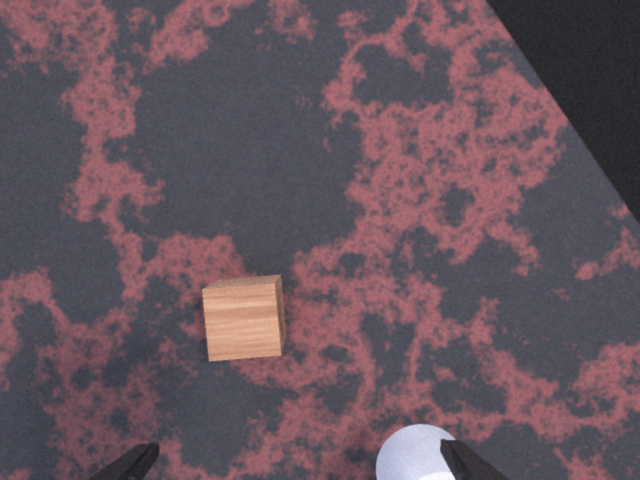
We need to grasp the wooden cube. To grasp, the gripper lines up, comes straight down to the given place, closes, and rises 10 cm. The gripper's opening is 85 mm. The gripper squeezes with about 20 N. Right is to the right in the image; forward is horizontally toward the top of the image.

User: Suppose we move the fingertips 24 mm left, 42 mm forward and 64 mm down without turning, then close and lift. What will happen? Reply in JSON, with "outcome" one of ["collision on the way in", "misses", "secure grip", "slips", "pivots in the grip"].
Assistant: {"outcome": "secure grip"}

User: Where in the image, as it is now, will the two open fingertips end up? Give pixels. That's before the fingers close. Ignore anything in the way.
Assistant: (155, 283) and (346, 281)

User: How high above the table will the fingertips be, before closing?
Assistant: 4 mm

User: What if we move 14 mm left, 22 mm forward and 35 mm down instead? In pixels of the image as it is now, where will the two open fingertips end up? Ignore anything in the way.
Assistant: (155, 345) and (378, 343)
